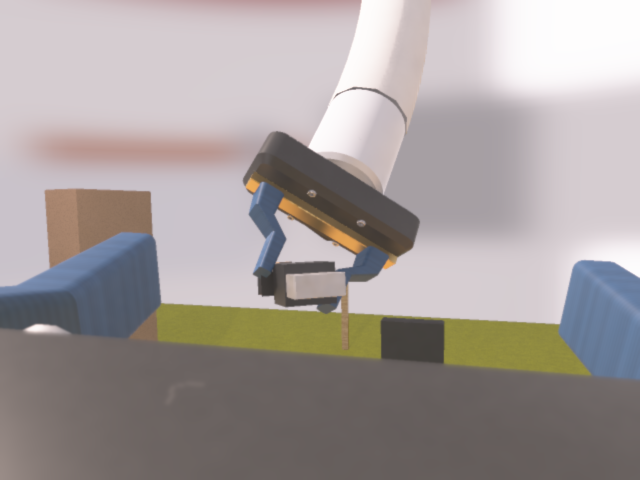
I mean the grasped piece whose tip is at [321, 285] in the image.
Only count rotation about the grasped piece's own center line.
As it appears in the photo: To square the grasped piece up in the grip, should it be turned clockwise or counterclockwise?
clockwise
